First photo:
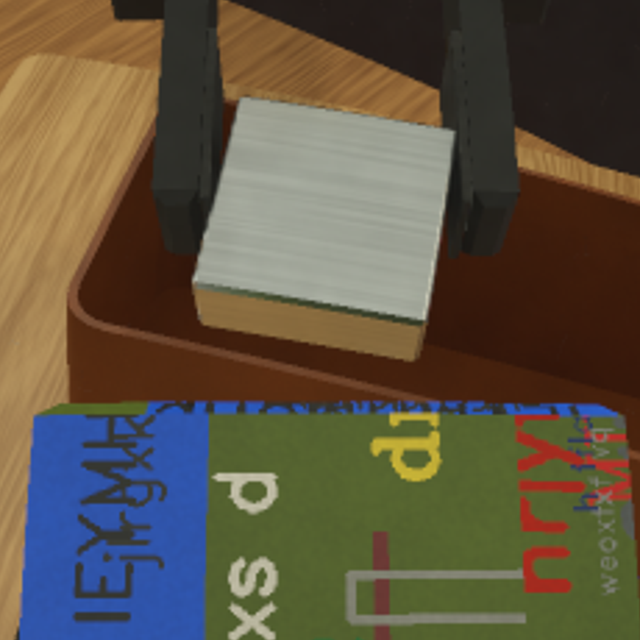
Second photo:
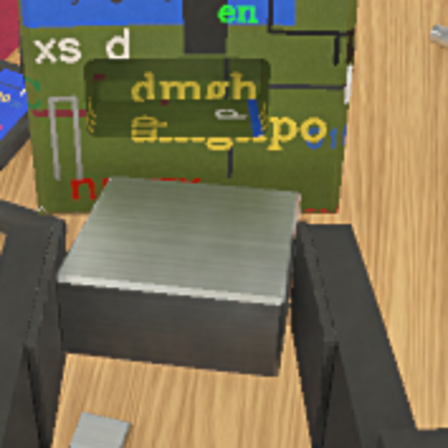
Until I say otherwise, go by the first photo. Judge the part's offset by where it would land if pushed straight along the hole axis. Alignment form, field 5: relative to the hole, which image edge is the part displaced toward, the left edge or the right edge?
Left edge

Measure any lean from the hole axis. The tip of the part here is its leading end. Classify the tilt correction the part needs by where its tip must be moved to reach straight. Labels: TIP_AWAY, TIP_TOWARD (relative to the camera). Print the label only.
TIP_TOWARD

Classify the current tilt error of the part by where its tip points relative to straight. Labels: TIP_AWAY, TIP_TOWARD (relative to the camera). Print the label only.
TIP_AWAY

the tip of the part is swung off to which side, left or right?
left

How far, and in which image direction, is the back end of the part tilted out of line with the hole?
10.8° to the right

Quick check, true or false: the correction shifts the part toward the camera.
True

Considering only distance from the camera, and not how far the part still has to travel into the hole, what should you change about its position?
Move it closer to the camera

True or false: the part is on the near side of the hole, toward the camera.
False
